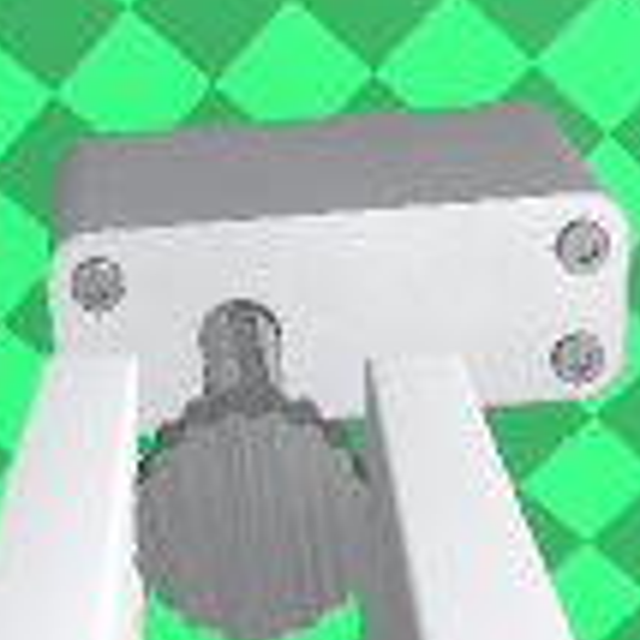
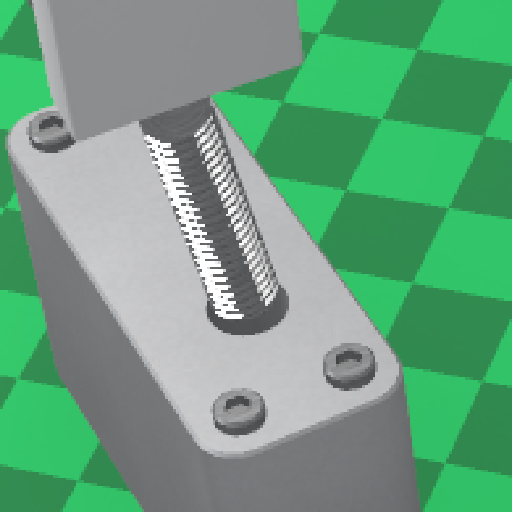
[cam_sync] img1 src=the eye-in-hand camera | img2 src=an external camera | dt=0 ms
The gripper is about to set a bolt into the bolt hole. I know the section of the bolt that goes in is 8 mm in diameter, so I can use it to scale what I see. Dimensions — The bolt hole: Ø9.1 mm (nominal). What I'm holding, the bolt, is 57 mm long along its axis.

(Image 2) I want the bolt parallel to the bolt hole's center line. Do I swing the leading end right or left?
left
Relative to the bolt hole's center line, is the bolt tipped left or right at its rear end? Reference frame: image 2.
left
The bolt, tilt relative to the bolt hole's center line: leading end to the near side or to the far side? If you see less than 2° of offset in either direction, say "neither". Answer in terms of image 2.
far side
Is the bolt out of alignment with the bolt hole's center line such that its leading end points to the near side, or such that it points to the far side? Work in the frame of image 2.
far side
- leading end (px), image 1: (241, 344)
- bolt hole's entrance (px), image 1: (240, 338)
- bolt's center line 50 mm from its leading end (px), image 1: (250, 499)
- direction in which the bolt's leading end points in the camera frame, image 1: [-0.01, -0.33, 0.94]
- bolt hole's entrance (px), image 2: (247, 306)
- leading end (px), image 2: (245, 294)
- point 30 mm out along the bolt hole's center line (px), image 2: (213, 96)
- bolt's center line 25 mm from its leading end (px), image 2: (187, 142)
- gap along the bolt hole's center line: 0.0018 m
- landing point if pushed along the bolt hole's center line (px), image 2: (247, 306)
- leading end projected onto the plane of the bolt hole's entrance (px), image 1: (240, 337)
